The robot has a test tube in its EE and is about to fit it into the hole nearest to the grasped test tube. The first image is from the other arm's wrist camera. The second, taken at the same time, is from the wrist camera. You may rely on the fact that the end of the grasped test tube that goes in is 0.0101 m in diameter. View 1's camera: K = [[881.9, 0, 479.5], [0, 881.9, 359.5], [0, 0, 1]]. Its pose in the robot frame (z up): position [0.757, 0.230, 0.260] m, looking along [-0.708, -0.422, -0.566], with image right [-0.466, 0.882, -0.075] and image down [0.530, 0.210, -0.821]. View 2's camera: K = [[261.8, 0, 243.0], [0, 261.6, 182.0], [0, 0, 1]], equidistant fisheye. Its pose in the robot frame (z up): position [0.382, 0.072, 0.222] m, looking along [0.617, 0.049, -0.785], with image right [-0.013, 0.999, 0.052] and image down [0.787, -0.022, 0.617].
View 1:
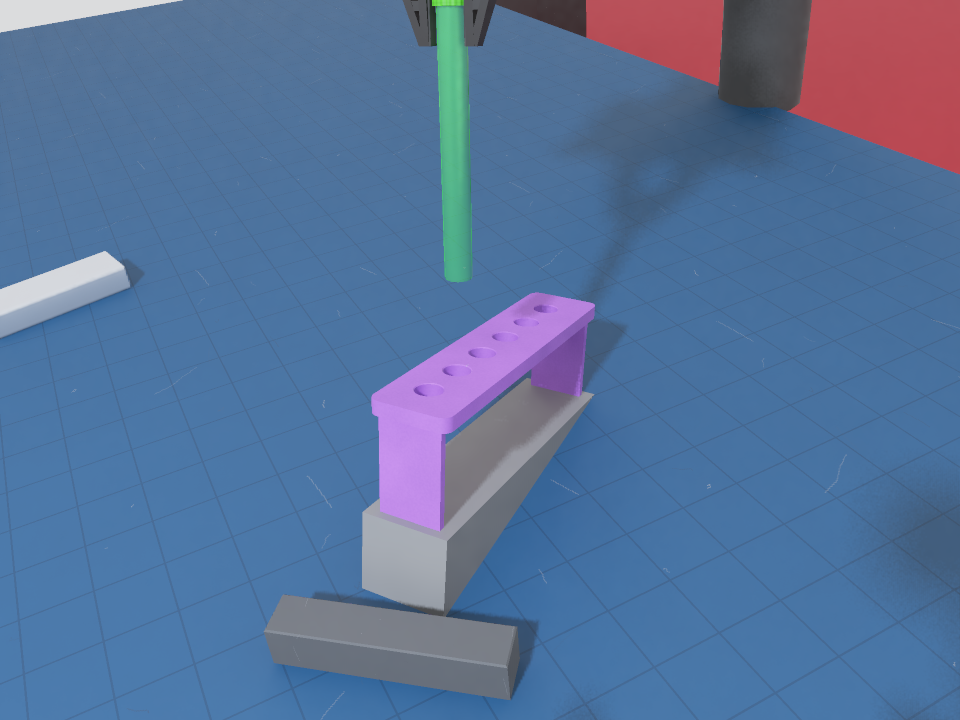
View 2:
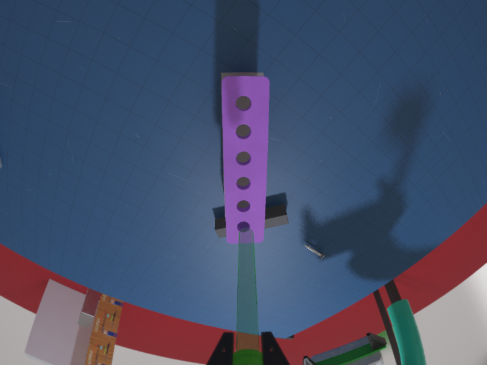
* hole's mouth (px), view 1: [457, 370]
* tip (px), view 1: [458, 278]
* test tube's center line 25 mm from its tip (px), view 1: [456, 210]
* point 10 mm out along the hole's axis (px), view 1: [457, 345]
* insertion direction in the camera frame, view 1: [-0.03, 0.92, 0.39]
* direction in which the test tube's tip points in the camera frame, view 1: [0.02, 0.93, 0.37]
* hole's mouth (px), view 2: [243, 206]
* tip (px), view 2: [246, 233]
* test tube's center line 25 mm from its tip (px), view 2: [246, 257]
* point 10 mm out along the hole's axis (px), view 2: [244, 212]
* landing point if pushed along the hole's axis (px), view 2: [243, 206]
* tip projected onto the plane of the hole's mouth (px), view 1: [456, 370]
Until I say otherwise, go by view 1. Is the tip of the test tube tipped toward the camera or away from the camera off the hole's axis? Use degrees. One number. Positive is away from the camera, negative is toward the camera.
-2
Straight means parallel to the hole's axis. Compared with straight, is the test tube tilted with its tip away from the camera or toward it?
It's tilted with its tip toward the camera.
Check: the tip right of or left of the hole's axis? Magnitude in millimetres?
0.2 mm left
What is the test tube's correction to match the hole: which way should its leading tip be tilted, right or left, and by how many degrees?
Left, 3 degrees
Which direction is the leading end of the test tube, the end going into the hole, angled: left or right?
right
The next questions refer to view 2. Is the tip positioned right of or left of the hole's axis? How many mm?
0.0 mm
